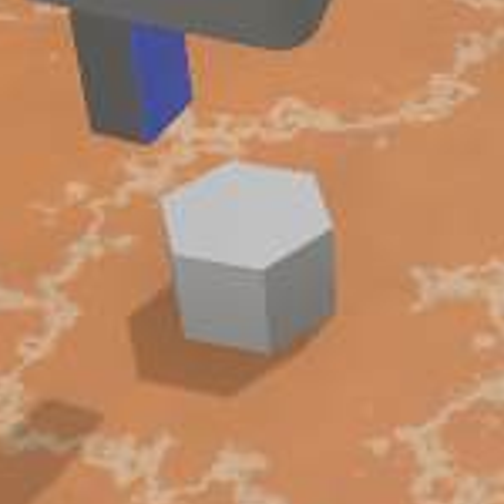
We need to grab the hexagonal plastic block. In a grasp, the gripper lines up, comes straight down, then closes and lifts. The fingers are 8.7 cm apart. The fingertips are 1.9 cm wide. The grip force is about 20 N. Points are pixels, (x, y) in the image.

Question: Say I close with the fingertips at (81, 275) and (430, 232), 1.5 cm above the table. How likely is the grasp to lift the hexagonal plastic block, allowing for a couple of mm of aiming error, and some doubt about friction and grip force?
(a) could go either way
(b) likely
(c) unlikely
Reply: b
